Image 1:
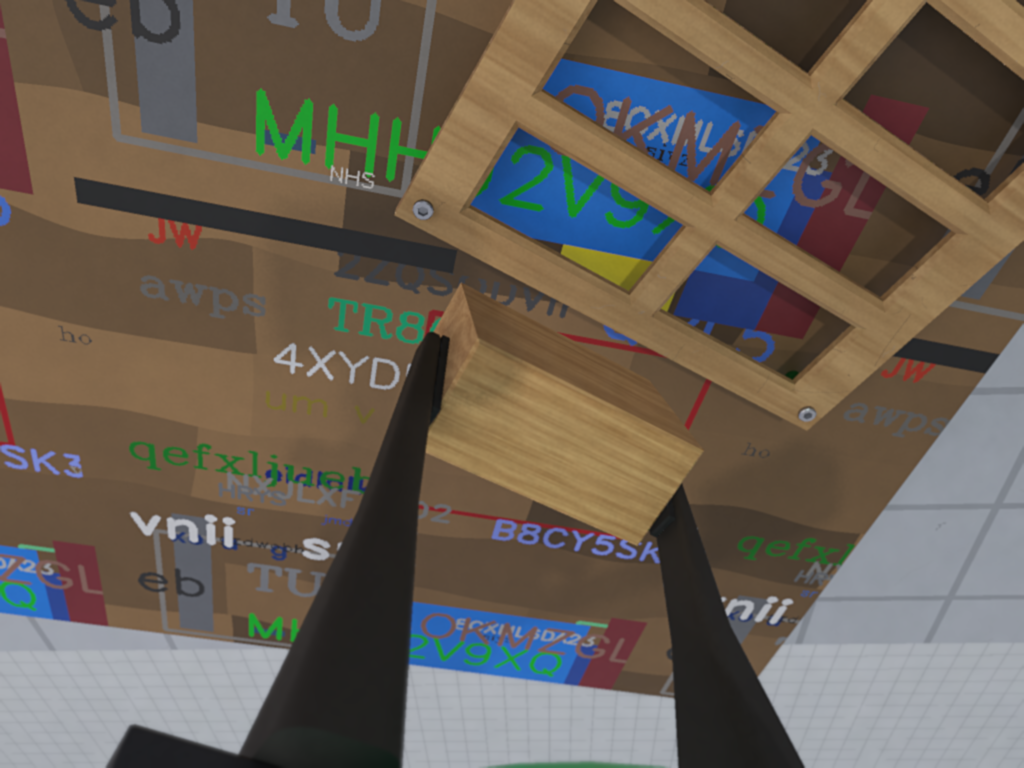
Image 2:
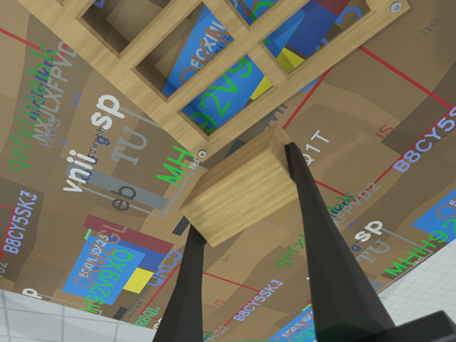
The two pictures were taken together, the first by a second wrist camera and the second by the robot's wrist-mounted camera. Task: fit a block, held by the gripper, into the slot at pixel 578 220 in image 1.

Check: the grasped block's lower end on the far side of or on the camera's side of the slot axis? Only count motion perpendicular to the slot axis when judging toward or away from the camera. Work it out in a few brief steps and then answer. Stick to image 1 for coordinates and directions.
Image 1: leading end at (531, 376), slot at (578, 220)
Image 2: leading end at (251, 167), slot at (226, 100)
Let g be the gap along the axis, d the offset away from image 1's camera, and s the offset to the right in image 1
s ≈ -13.4 mm
In image 1 it looks 33.3 mm out along the axis: 0.47 g + 0.88 d + 0.06 s = 33.3
In image 2 it looks 11.5 mm across the axis (right is positive): 0.96 d + 0.27 s = 11.5
Solving: g = 43.1 mm, d = 15.7 mm
Answer: far side

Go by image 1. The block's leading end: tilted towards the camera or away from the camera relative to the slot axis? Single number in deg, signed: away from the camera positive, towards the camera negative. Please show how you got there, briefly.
Leading end at (531, 376)
30 mm back along its center line: (556, 432)
If it were straight, that would be at (533, 469)
The difference has a component of 29.9 px towards the camera
At about 3.65 px/mm, that's 29.9 / 3.65 = 8.2 mm
Its rear end leans asin(8.2 / 30) = 16° that way, so its leading end points away from the camera
Answer: 16

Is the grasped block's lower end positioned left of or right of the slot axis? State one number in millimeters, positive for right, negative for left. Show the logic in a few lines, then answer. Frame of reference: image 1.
Leading end at (531, 376), slot at (578, 220)
Gap along the axis ≈ 43.1 mm
Pushed straight in, it lands at (530, 276)
Its miss has a component of 51.3 px left
Scale that way ≈ 3.82 px/mm
Offset = 51.3 / 3.82 = 13.4 mm
Answer: -13.4

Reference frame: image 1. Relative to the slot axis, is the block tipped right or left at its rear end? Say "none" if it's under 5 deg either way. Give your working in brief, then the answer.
Leading end at (531, 376)
30 mm back along its center line: (556, 432)
If it were straight, that would be at (533, 469)
The difference has a component of 25.7 px right
At about 5.05 px/mm, that's 25.7 / 5.05 = 5.1 mm
Its rear end leans asin(5.1 / 30) = 10° that way, so its leading end points left
Answer: right
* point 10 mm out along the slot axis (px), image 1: (580, 239)
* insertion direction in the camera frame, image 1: [0.01, -0.64, 0.77]
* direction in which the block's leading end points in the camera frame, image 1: [-0.13, -0.39, 0.91]
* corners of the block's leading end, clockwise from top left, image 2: (203, 175), (277, 123), (304, 158), (229, 206)
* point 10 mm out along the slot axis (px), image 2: (226, 108)
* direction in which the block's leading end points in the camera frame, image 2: [0.21, -0.41, 0.89]
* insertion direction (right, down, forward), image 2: [-0.02, -0.62, 0.79]
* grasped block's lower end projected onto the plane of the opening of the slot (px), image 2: (246, 124)
